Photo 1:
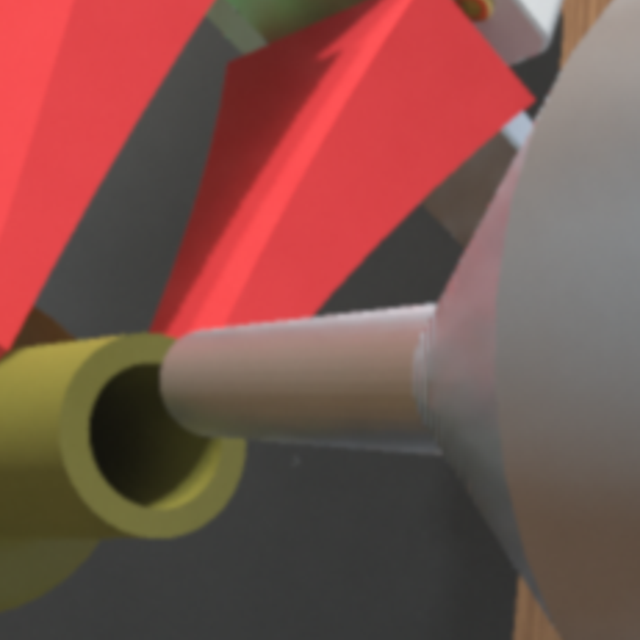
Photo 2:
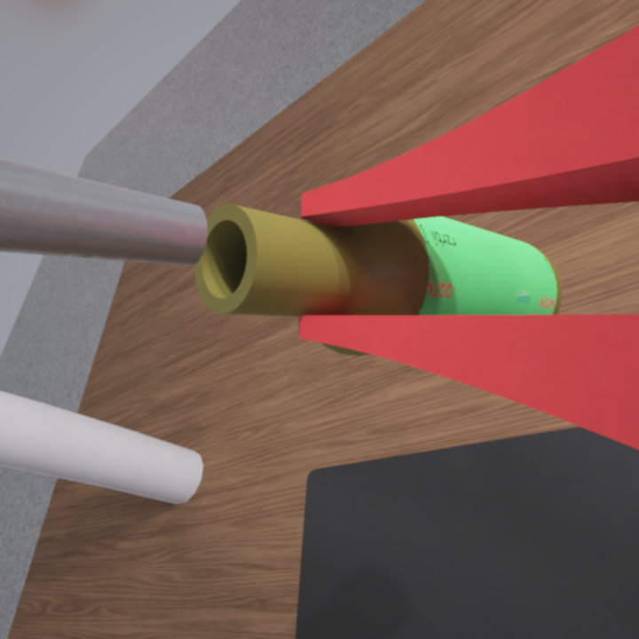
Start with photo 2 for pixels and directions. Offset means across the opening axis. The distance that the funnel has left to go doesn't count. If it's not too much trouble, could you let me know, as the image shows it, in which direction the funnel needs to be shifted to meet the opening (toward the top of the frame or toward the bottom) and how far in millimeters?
Toward the bottom of the frame, 2.9 mm
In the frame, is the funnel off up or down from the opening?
up
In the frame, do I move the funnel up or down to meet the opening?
down
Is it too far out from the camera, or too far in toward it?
Too far in toward the camera, 2.9 mm.
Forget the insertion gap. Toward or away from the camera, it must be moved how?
Away from the camera
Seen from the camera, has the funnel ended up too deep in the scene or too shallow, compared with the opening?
Too shallow
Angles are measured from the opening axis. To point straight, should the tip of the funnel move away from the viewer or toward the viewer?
away
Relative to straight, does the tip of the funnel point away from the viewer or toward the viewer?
toward
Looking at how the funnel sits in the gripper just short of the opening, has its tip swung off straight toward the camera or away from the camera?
Its tip has swung 4° toward the camera.
